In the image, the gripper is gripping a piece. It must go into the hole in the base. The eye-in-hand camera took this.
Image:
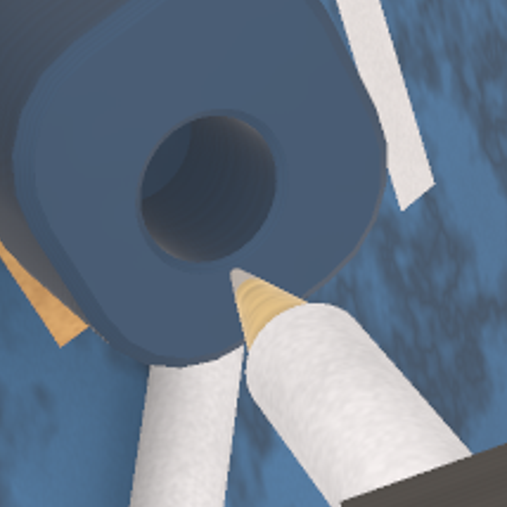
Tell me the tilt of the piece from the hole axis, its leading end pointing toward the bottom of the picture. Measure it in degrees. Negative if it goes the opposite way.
-3.3

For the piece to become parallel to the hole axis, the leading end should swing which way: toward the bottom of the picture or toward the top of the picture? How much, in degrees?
down, 3.3°

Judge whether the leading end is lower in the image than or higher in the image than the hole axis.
lower

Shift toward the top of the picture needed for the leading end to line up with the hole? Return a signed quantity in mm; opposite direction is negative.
2.1

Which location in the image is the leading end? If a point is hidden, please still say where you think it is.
(235, 273)

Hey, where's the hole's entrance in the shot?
(213, 192)

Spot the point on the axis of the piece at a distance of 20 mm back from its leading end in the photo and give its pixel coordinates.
(312, 369)

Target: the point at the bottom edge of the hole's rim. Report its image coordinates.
(211, 264)

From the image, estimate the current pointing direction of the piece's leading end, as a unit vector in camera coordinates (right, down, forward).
[-0.26, -0.52, 0.82]

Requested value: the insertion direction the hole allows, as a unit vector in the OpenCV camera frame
[-0.38, -0.45, 0.81]

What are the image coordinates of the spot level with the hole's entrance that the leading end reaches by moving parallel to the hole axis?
(163, 221)
